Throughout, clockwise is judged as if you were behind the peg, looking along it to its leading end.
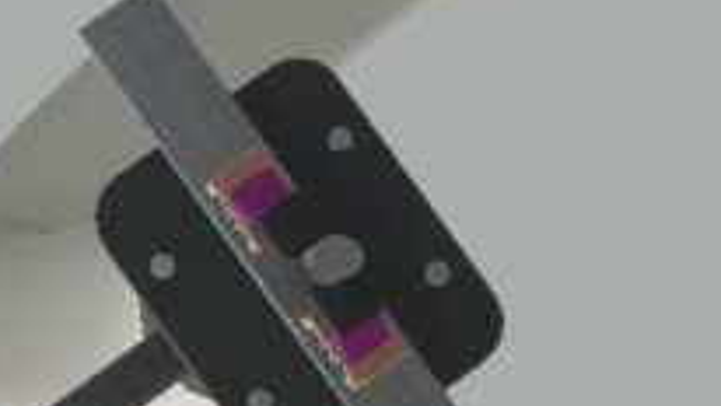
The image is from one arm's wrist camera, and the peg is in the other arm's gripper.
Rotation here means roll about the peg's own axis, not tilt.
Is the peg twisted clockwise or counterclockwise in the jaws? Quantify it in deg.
counterclockwise, 10 degrees
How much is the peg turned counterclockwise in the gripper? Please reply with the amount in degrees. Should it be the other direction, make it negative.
+10
